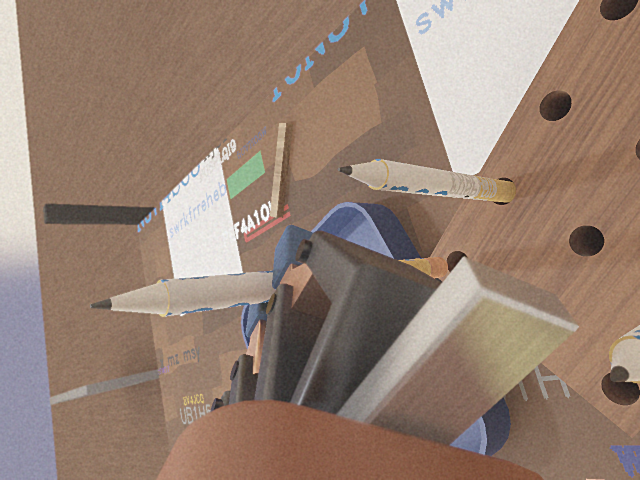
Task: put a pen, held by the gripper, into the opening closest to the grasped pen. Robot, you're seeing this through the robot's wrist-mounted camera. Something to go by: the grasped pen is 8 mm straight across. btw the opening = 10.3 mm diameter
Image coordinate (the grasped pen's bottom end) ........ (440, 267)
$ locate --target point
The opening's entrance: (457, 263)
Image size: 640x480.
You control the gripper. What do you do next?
It's lined up and straight, so push it straight in.
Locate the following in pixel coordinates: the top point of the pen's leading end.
(439, 259)
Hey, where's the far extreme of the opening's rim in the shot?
(446, 264)
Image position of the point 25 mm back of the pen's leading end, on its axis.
(400, 271)
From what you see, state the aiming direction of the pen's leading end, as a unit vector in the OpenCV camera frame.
[0.73, -0.02, 0.68]
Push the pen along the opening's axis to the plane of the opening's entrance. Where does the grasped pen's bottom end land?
(457, 265)
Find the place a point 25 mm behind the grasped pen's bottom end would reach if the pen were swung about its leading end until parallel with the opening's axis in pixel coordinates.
(401, 271)
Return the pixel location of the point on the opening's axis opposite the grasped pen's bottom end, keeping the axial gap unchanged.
(440, 265)
